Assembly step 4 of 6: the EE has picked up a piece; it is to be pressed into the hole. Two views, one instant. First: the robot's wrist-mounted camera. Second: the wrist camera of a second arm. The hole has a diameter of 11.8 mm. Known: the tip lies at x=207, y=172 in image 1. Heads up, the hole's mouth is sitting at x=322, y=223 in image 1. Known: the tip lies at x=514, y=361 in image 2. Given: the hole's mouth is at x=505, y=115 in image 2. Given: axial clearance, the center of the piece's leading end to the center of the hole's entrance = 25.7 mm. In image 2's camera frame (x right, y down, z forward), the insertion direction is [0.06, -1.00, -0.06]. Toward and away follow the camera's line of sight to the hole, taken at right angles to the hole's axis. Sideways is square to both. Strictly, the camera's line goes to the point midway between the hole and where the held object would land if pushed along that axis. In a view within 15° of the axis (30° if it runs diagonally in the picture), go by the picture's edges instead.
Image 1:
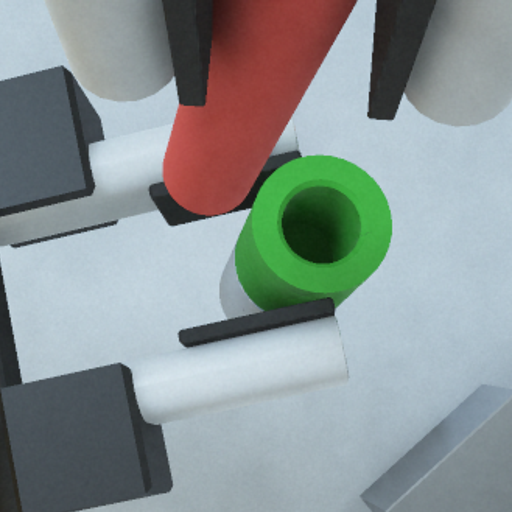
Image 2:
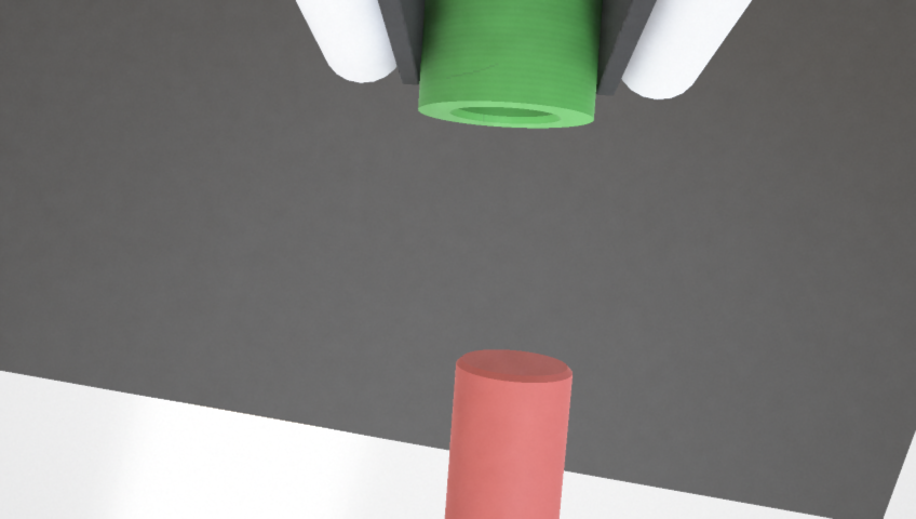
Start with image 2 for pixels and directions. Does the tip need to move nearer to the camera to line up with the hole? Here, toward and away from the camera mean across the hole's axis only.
No

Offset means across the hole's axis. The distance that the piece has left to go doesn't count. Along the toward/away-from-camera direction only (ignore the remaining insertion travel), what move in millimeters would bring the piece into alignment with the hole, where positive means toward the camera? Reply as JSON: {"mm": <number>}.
{"mm": -19.1}

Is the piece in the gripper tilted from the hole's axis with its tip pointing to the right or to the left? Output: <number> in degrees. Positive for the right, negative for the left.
1

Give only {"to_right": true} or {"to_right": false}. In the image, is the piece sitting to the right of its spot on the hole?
{"to_right": true}

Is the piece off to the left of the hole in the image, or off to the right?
It's off to the right.

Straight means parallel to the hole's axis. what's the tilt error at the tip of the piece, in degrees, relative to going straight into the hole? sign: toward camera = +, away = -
+2°

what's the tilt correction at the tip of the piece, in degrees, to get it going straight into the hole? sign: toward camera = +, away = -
-2°

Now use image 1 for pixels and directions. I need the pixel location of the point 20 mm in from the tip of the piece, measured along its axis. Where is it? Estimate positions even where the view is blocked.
x=233, y=109

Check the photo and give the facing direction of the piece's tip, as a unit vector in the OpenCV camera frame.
[-0.12, 0.13, 0.98]

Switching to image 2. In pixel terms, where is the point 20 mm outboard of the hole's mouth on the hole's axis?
x=494, y=283

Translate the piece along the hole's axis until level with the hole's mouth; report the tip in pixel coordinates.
x=533, y=88

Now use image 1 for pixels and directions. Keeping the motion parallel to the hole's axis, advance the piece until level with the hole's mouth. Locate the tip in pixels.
x=191, y=229

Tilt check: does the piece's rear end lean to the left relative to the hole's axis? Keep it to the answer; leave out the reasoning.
No

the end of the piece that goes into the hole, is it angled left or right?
left
